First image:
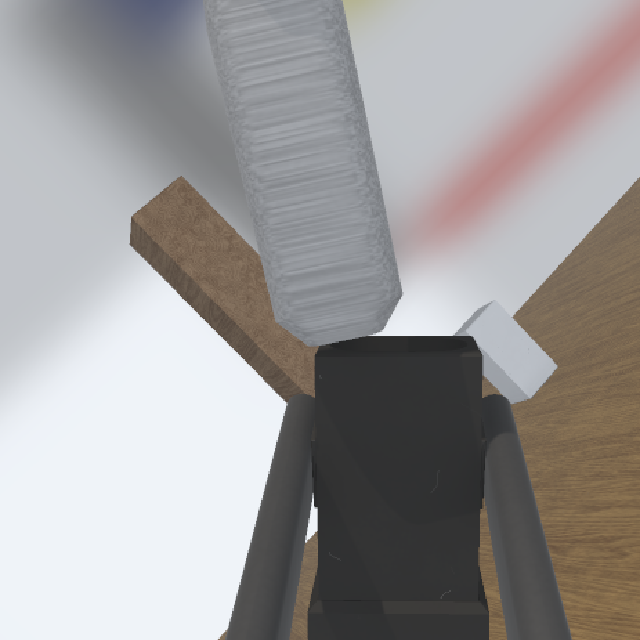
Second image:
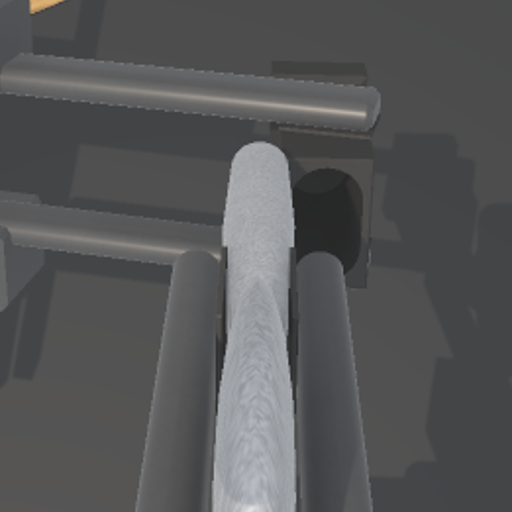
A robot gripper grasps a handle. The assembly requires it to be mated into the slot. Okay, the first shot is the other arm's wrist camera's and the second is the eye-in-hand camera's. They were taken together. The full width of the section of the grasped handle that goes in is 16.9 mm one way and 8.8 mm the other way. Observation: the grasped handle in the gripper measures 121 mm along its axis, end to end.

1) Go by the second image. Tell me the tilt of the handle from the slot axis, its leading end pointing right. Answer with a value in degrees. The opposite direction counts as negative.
-1
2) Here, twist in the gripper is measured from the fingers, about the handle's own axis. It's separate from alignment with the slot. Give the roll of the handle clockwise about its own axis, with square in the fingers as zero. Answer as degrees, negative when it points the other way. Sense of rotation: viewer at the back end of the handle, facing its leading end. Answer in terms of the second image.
0
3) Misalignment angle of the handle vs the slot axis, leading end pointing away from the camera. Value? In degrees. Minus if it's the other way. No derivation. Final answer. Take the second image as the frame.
+12
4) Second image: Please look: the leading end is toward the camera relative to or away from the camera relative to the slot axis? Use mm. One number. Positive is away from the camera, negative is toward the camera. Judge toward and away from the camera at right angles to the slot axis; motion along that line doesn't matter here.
-7.7
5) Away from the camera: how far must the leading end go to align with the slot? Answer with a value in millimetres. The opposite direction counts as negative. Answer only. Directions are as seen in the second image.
+7.7
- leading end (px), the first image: (345, 337)
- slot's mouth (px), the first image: (398, 343)
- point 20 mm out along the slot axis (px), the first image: (398, 202)
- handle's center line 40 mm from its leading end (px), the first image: (275, 19)
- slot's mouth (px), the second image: (325, 225)
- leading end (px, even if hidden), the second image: (259, 191)
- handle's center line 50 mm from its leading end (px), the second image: (257, 282)
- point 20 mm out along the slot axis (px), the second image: (331, 284)
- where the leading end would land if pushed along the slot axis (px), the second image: (259, 184)
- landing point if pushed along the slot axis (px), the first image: (345, 358)
